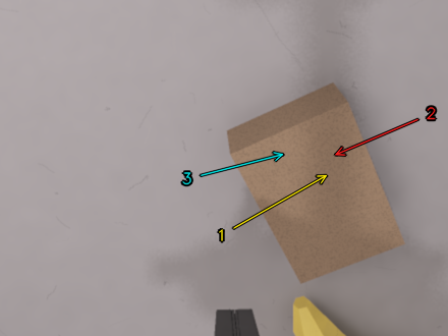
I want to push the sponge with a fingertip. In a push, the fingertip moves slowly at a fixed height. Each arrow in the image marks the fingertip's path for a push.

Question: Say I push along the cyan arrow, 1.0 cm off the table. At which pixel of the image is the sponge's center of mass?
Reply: (316, 187)

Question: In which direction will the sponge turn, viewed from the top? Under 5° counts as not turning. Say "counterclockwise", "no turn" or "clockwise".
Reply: clockwise
